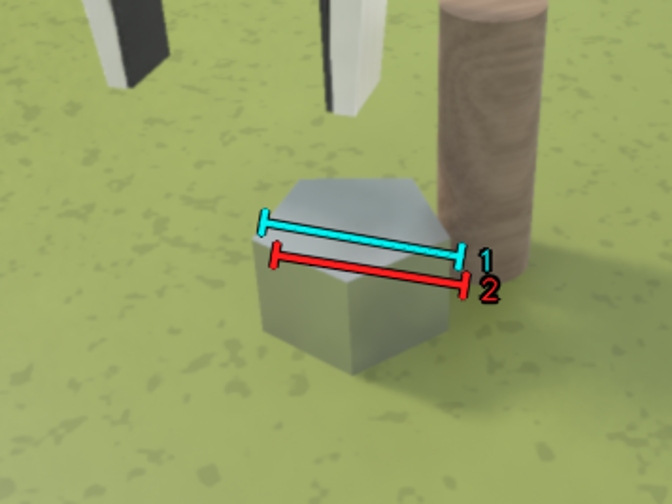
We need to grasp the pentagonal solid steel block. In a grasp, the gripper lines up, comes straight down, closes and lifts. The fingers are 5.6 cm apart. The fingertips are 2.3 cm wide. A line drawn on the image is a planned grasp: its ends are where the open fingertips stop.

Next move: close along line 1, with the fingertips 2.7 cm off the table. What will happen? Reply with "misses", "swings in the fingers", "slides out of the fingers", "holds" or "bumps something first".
holds
